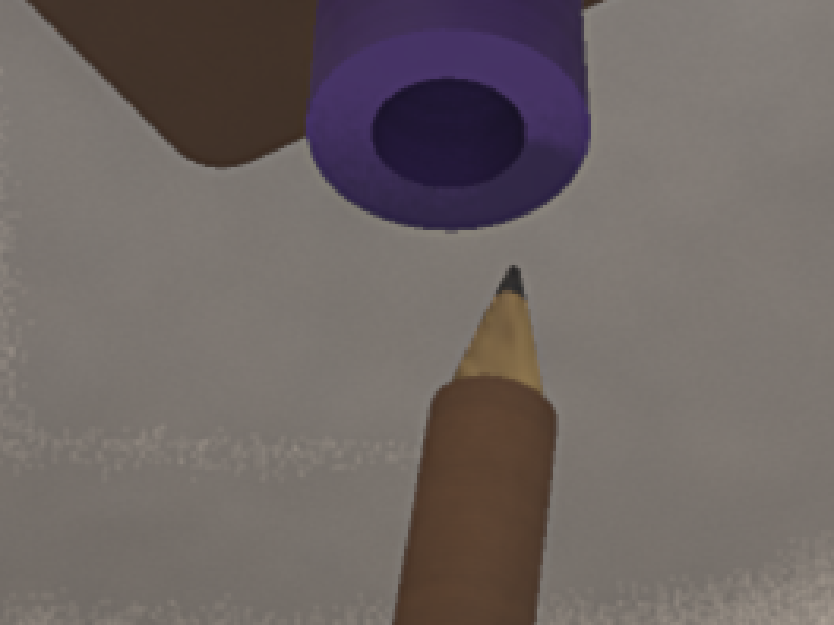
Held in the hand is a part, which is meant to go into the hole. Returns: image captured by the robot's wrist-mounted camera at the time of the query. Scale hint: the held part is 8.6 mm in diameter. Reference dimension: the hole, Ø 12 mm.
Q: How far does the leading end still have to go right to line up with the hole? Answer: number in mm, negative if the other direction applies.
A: -4.8
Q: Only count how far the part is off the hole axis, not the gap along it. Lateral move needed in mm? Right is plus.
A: -4.8 mm
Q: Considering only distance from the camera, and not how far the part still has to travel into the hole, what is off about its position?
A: It is too close to the camera
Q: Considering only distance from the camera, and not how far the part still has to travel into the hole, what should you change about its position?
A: Move it farther from the camera
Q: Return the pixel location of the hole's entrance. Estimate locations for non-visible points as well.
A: [448, 134]
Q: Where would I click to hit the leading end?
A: [514, 269]
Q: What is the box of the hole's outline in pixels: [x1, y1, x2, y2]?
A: [371, 78, 525, 188]
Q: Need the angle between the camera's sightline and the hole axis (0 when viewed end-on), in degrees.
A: 45 deg
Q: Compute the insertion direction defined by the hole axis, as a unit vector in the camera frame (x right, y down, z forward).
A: [0.00, -0.59, 0.81]
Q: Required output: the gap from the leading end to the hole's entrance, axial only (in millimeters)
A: 14.6 mm
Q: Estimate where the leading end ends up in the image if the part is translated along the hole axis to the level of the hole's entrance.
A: [511, 122]
